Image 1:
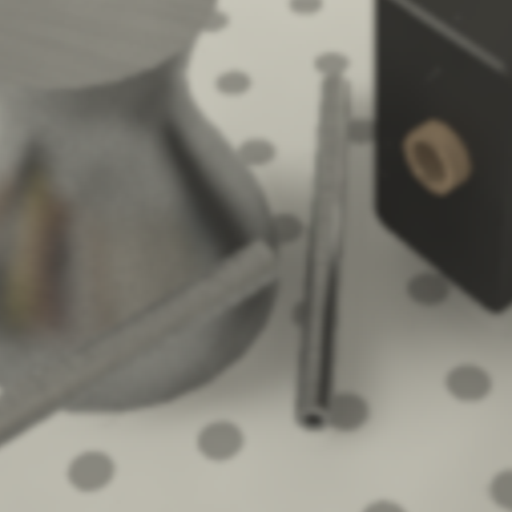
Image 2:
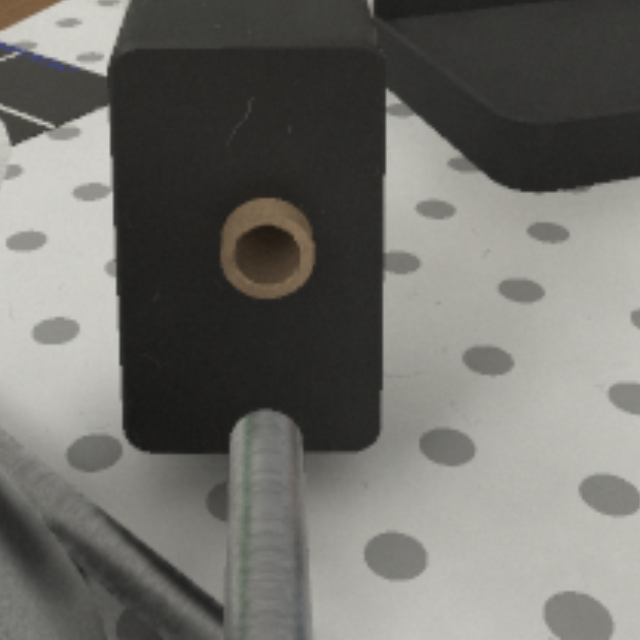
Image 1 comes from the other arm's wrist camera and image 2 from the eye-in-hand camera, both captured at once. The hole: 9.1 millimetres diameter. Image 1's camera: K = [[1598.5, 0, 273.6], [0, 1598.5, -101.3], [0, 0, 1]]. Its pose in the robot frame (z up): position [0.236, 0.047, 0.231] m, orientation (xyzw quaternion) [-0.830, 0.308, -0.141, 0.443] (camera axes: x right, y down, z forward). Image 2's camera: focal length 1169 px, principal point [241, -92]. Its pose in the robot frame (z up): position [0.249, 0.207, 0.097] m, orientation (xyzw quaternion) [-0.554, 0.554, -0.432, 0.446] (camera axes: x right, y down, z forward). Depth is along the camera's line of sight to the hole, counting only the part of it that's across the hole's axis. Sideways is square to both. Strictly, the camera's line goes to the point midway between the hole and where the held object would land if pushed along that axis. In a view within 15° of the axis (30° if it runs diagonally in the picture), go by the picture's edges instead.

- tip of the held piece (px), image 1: [266, 259]
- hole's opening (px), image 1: [428, 162]
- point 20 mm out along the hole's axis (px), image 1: [350, 213]
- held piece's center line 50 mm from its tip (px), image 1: [27, 403]
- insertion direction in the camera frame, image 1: [0.77, -0.39, 0.51]
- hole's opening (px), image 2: [267, 256]
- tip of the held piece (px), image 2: [266, 442]
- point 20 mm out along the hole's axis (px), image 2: [269, 342]
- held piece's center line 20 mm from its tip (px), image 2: [267, 587]
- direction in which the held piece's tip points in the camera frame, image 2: [0.01, -0.19, 0.98]
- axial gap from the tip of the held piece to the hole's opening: 4.0 cm
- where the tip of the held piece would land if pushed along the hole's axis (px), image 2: [263, 247]
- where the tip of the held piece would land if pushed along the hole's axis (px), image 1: [426, 155]
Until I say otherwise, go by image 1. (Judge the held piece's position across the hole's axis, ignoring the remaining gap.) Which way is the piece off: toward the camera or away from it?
Toward the camera, 1 mm.
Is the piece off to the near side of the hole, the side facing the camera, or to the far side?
near
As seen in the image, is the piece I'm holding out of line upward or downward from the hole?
upward
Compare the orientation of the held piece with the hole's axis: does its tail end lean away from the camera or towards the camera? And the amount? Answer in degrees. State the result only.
towards, 2°
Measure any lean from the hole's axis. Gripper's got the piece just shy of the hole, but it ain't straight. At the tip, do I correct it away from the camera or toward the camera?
Toward
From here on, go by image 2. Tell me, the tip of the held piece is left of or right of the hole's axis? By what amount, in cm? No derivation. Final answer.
0.0 cm
